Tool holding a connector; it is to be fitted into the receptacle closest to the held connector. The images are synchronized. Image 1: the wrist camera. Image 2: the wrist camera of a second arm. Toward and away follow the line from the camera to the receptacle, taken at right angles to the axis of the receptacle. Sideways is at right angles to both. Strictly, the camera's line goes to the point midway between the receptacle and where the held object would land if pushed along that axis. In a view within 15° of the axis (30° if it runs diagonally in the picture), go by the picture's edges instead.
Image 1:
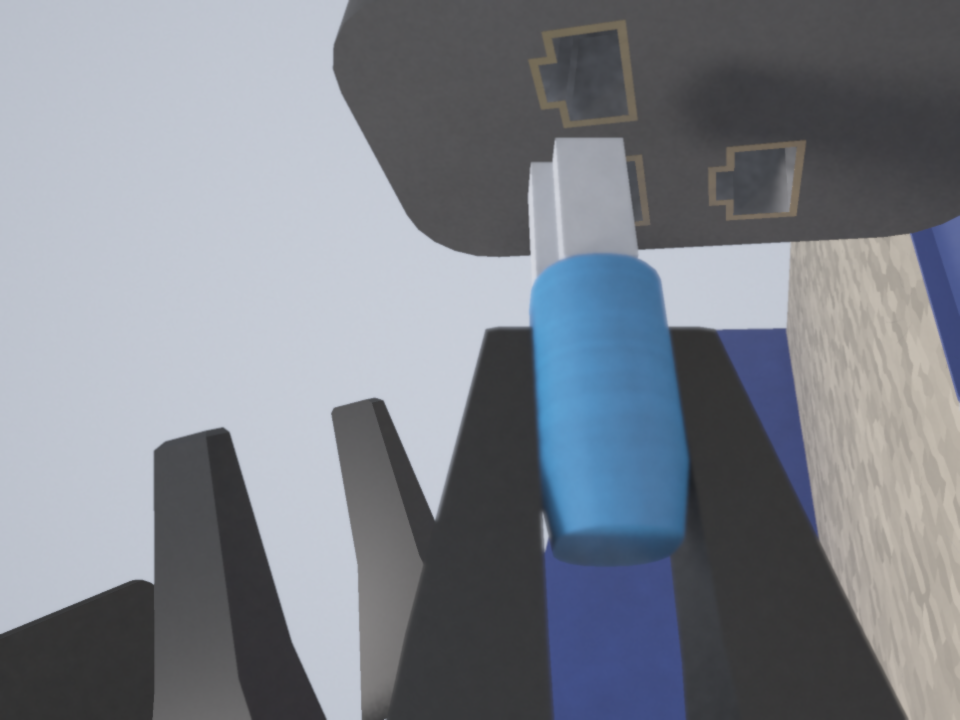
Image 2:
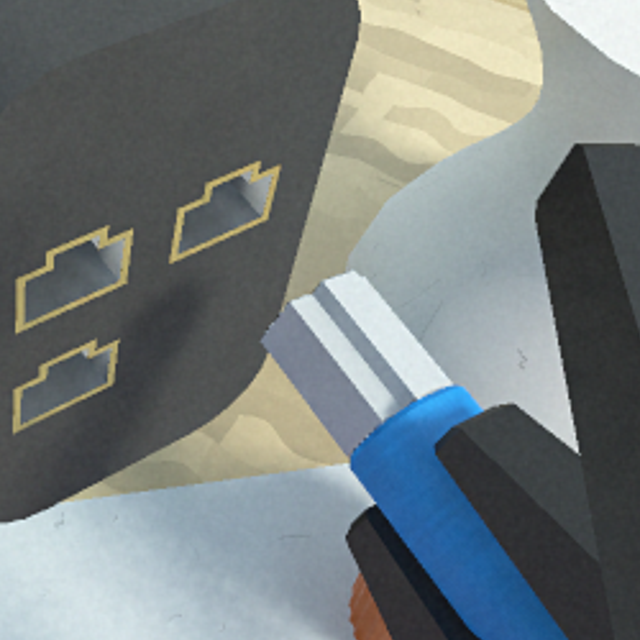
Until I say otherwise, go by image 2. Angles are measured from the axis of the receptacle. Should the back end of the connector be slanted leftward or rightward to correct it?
It should be slanted rightward.

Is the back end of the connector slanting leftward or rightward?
It slants leftward.

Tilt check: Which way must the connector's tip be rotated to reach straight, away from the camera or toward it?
The tip must be rotated 6.9° away from the camera.

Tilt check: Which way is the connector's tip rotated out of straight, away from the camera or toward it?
The tip is rotated 6.9° toward the camera.

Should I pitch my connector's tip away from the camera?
Yes.
